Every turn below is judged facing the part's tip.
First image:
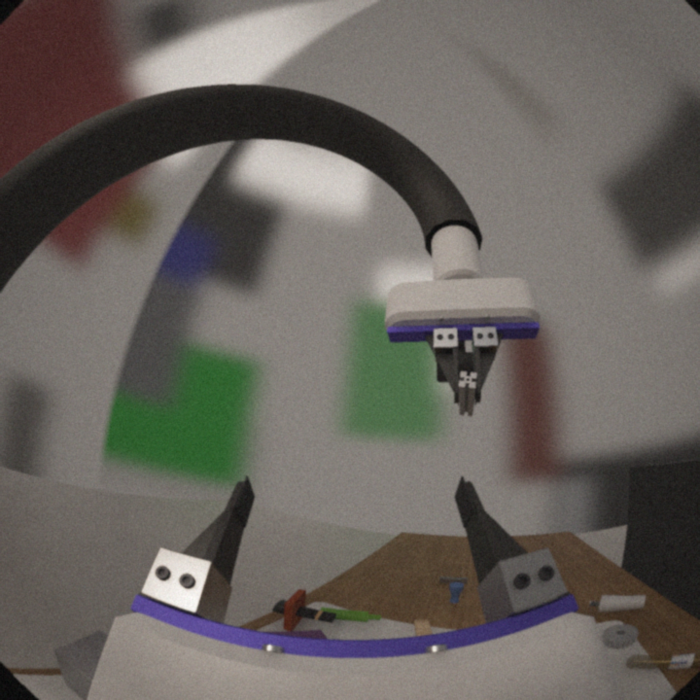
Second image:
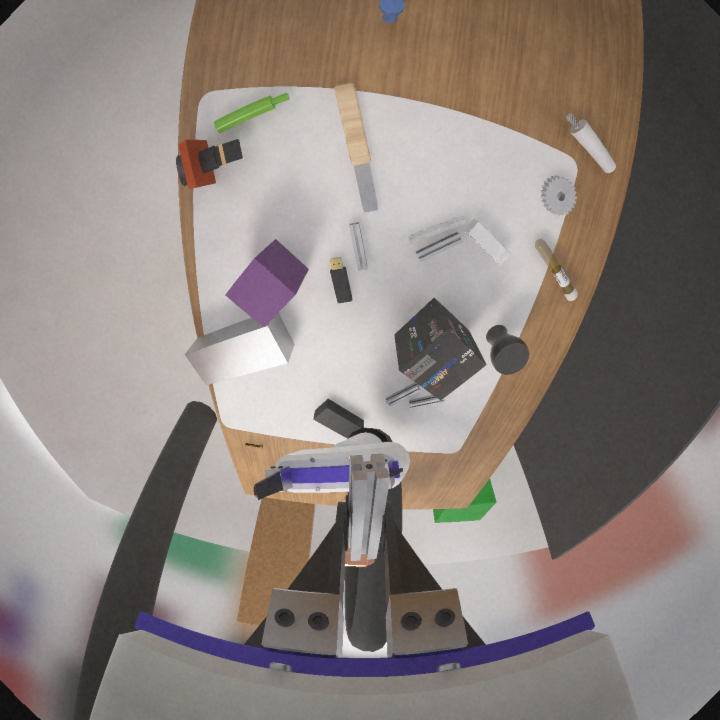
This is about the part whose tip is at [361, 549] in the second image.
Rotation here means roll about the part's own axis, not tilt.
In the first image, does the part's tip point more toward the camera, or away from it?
toward
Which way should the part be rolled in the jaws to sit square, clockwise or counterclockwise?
counterclockwise
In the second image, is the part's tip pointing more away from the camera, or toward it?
away
